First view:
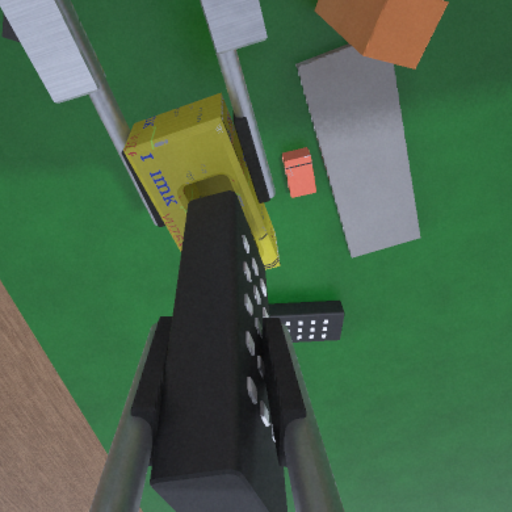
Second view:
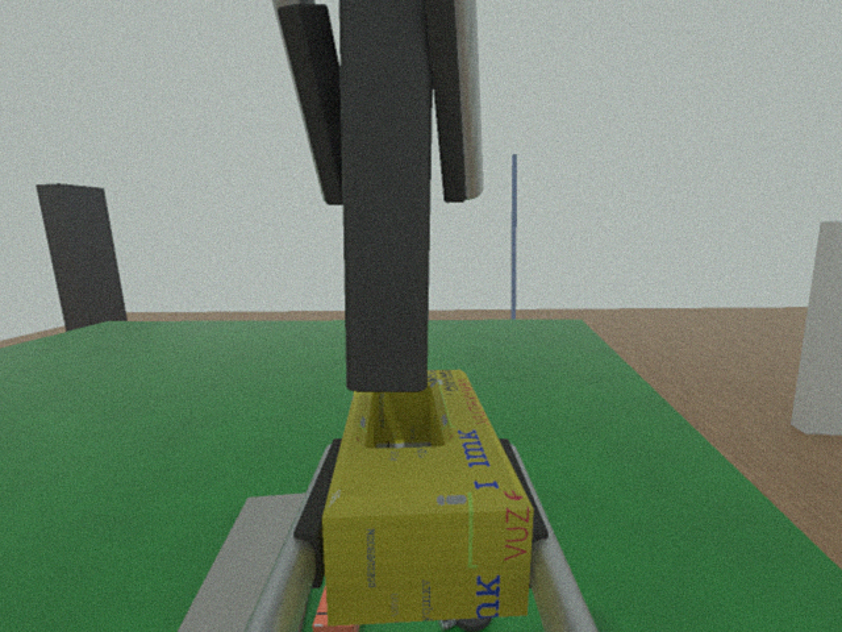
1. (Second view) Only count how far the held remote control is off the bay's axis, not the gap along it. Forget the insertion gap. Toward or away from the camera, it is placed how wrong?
Too much toward the camera

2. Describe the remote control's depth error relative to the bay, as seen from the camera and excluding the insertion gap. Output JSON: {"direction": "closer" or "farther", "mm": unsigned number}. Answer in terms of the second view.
{"direction": "closer", "mm": 3}

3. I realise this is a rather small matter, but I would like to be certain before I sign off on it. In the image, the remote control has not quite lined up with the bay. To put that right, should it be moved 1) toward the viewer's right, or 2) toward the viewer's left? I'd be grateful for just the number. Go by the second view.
1

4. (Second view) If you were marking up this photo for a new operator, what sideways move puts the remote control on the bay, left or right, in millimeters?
Right, 3 mm
